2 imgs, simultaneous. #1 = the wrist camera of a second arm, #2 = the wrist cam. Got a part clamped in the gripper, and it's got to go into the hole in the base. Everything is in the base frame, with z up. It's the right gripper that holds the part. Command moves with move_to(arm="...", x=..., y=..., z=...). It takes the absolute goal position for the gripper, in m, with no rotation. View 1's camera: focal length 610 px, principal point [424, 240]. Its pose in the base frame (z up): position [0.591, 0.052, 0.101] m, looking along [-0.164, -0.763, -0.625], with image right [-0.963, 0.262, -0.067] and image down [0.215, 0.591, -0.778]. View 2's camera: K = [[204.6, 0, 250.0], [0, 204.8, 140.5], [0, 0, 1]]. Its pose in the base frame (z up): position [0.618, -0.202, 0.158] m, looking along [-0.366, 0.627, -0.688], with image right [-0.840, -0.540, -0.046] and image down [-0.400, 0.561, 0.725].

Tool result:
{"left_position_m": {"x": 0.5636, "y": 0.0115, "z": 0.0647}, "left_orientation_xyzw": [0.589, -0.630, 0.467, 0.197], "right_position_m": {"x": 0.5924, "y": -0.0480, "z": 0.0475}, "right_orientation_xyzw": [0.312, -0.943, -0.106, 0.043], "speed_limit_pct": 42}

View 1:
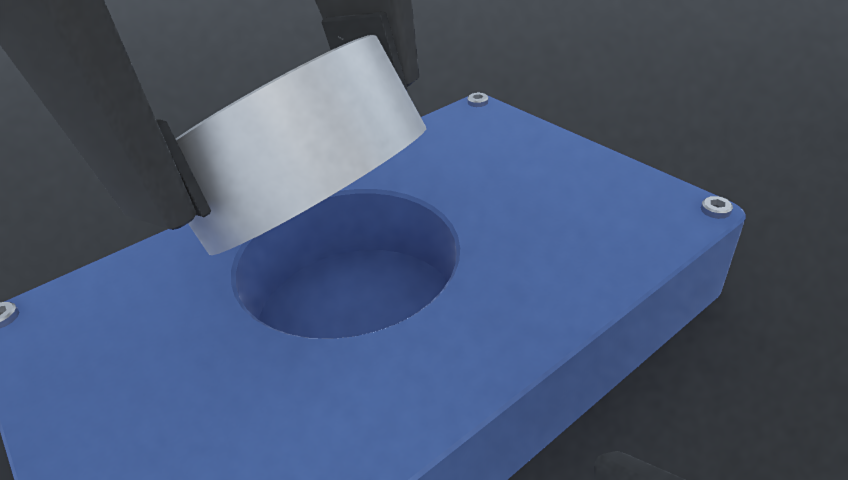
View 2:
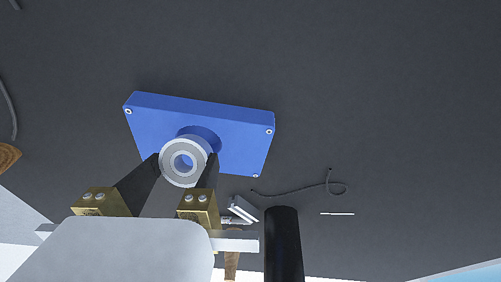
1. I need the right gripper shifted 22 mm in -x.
move_to(arm="right", x=0.5704, y=-0.0480, z=0.0475)
